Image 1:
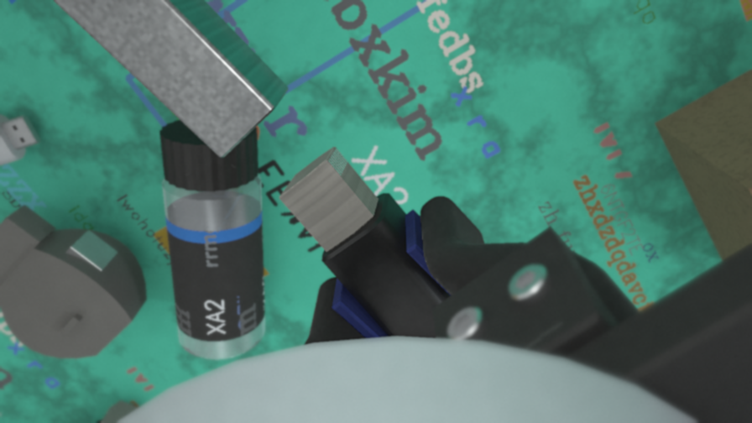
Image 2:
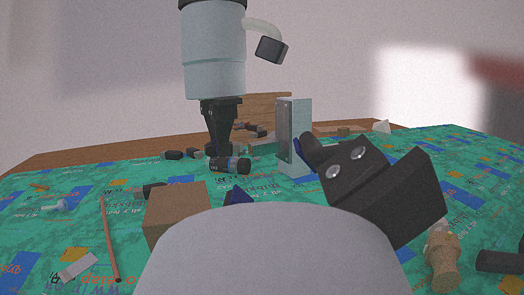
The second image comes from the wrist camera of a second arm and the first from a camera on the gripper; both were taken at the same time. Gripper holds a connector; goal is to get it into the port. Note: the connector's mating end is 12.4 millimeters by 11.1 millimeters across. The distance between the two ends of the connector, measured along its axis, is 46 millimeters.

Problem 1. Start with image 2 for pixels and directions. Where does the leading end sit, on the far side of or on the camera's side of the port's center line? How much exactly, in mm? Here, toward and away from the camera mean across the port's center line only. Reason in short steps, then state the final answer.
Image 2: leading end at (241, 147), port at (250, 150)
Image 1: leading end at (308, 169), port at (257, 122)
Let g be the gap along the axis, d the offset away from image 2's camera, and s the offset downward in image 2
s ≈ -5.2 mm
In image 2 it looks 9.6 mm out along the axis: 0.93 g + 0.37 d = 9.6
In image 1 it looks -0.5 mm across the axis (down is positive): 0.77 d - 0.64 s = -0.5
Solving: g = 12.3 mm, d = -5.0 mm
=> camera's side, 5.0 mm

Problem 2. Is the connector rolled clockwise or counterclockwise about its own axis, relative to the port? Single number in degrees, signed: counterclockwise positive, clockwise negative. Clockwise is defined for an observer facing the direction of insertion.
+2

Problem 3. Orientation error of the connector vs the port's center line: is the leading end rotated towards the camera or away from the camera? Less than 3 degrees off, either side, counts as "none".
none

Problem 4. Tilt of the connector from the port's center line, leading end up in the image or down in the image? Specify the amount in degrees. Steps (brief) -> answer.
Leading end at (241, 147)
30 mm back along its center line: (218, 148)
If it were straight, that would be at (218, 151)
The difference has a component of 2.6 px up in the image
At about 0.84 px/mm, that's 2.6 / 0.84 = 3.1 mm
Its tail end leans asin(3.1 / 30) = 6° that way, so its leading end points down in the image
=> down, 6 degrees
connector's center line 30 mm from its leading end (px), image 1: (405, 283)
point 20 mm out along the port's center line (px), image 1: (328, 192)
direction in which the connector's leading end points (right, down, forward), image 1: [-0.62, -0.75, -0.22]
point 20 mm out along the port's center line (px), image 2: (235, 152)
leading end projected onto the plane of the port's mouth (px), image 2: (250, 145)
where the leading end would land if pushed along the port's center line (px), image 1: (260, 121)

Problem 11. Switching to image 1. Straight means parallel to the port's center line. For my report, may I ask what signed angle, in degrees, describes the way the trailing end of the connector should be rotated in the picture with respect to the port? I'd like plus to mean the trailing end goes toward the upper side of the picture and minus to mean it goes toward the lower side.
+5°

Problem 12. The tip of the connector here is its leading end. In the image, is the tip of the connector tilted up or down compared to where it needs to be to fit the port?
up

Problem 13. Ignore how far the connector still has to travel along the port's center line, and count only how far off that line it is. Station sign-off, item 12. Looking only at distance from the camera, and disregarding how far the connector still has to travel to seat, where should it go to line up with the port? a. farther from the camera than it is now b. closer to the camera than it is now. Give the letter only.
a
